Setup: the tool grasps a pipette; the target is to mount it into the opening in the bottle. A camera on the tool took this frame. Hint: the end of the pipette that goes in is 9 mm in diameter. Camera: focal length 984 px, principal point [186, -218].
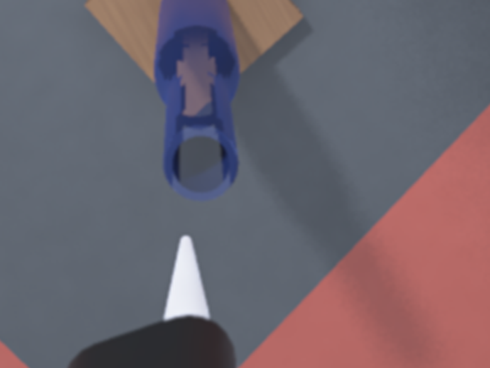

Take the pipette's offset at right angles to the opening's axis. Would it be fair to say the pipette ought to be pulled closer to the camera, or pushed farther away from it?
pulled

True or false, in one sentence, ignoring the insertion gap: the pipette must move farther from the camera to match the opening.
False, it must not move farther from the camera.

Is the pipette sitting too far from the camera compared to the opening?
Yes

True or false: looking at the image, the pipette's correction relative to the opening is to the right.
True
